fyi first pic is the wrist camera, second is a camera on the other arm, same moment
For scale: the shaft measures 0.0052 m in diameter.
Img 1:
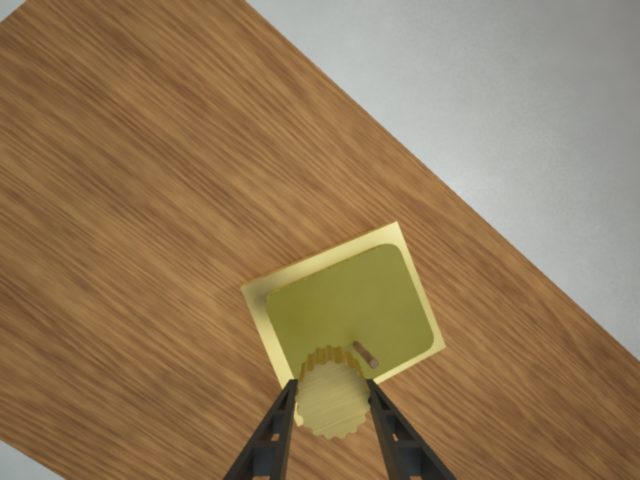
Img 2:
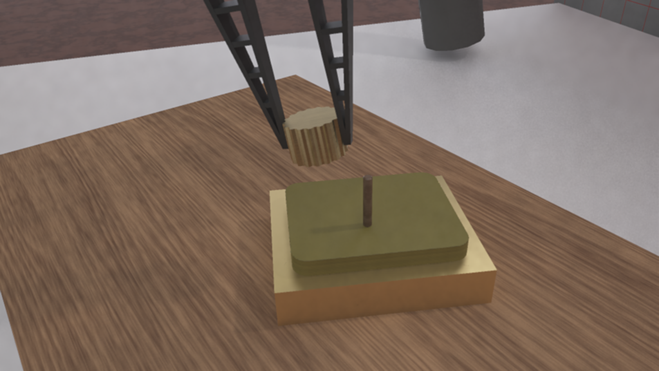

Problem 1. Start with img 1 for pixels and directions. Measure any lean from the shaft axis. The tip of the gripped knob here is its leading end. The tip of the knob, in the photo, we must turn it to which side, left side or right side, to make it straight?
left
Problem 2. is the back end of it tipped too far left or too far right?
left
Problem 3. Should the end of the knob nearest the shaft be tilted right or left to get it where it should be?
left
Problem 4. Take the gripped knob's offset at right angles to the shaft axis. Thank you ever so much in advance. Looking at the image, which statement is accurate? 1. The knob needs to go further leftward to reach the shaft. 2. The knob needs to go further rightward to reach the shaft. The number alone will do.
2
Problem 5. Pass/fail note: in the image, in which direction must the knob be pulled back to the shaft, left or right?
Right
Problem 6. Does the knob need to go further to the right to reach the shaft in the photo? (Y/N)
Y
